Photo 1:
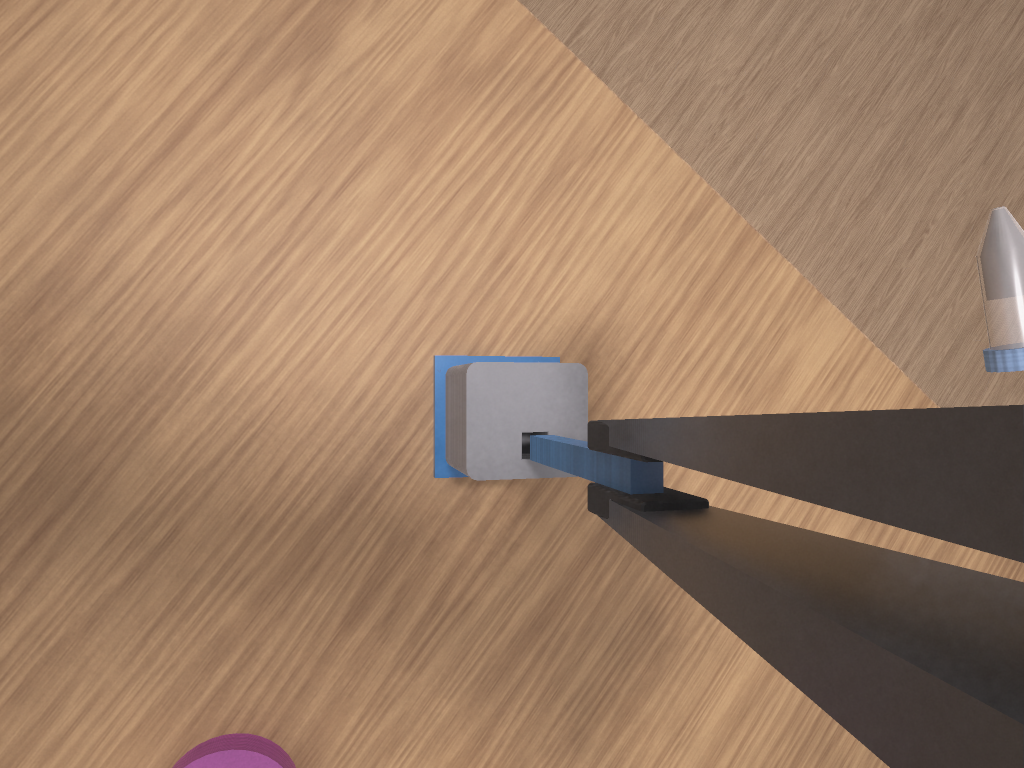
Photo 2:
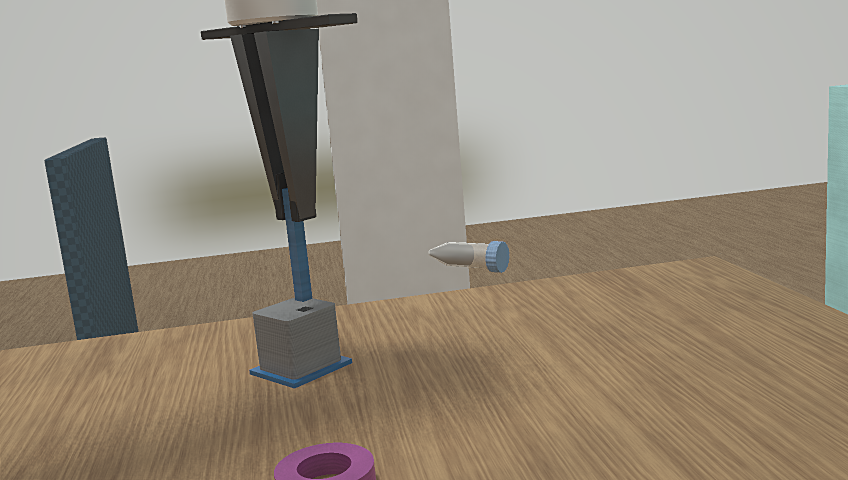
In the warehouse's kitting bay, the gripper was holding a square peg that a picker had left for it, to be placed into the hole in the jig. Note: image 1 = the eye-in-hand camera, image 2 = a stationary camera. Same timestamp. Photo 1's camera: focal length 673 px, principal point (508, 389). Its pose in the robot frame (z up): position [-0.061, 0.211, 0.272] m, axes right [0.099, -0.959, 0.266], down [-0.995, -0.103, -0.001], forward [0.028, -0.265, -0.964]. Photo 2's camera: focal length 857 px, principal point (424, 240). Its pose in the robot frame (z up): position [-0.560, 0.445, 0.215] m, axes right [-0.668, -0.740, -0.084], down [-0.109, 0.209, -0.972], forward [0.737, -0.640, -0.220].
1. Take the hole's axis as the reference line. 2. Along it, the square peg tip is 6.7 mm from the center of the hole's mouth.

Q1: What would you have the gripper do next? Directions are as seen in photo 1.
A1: It's lined up and straight, so slide it straight in.
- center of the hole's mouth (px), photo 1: (535, 445)
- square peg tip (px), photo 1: (541, 447)
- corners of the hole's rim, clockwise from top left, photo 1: (522, 432), (547, 432), (547, 458), (522, 459)
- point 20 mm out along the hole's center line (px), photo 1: (553, 450)
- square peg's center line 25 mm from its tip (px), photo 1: (567, 454)
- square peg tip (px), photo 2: (303, 299)
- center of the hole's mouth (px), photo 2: (304, 308)
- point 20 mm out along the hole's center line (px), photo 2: (301, 281)
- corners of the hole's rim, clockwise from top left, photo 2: (295, 309), (305, 306), (314, 308), (303, 311)
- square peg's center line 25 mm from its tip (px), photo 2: (299, 264)
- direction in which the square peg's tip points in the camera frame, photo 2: [0.08, 0.97, 0.22]
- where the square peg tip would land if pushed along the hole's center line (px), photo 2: (305, 308)
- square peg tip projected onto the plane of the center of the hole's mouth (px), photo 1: (535, 445)
